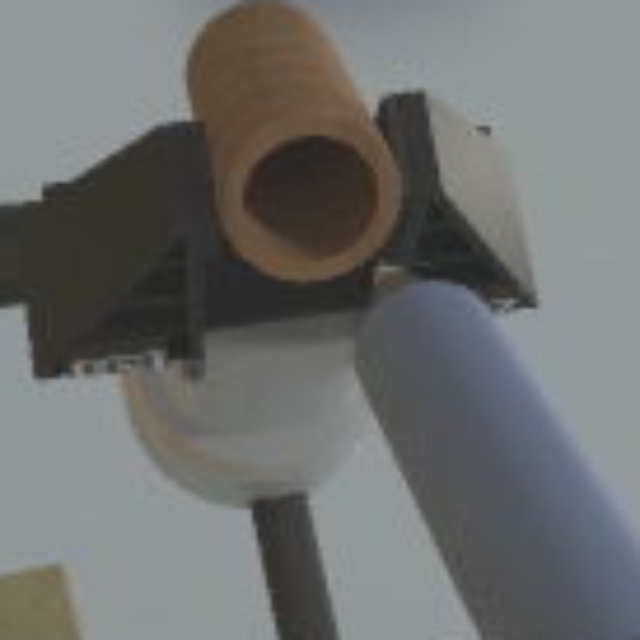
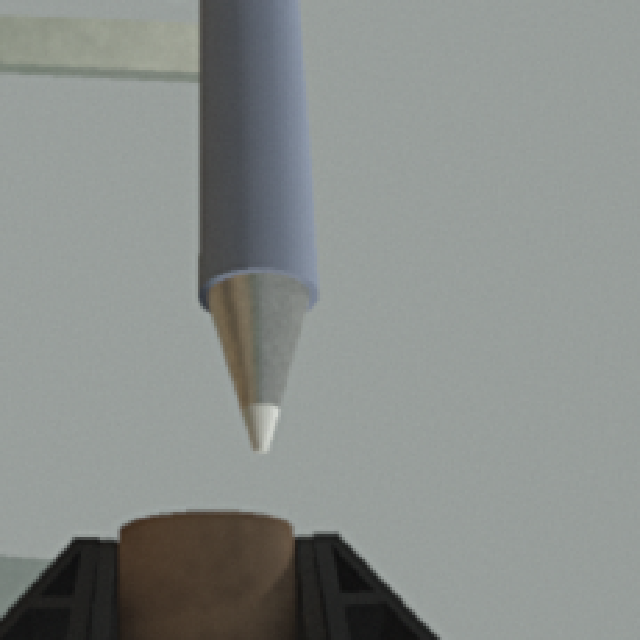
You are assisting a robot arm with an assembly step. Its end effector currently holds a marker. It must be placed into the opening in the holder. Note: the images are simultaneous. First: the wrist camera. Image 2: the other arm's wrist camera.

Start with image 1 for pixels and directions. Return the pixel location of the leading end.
x=382, y=270
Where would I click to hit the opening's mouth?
x=310, y=199
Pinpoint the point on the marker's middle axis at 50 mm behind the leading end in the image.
x=483, y=451
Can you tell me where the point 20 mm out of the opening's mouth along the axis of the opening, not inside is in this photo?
x=335, y=263
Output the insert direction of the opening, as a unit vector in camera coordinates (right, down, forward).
[-0.26, -0.34, 0.91]
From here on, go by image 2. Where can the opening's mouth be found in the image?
x=206, y=529
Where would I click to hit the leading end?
x=260, y=451
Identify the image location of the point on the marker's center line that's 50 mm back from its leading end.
x=254, y=156
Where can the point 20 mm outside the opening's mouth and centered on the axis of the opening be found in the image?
x=204, y=399
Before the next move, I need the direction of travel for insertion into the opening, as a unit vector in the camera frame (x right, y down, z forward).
[-0.02, 0.88, -0.48]
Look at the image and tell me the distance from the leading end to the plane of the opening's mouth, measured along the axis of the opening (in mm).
9.4 mm
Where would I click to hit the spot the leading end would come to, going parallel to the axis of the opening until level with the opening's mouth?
x=262, y=517
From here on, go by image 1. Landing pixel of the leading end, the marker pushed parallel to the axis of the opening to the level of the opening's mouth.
x=369, y=241
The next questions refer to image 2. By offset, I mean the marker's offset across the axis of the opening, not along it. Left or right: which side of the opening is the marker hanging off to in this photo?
right
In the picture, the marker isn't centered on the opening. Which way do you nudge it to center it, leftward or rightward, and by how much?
Leftward, 7.9 mm
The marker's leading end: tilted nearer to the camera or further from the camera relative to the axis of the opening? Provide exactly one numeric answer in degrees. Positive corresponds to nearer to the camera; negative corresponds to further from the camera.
2
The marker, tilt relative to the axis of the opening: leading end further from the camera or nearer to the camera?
nearer
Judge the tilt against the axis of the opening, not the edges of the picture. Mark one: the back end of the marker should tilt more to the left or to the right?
left
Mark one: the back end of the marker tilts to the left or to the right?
right
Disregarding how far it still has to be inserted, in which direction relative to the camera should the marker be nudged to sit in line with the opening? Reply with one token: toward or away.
away
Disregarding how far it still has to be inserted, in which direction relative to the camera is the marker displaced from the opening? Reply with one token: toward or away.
toward
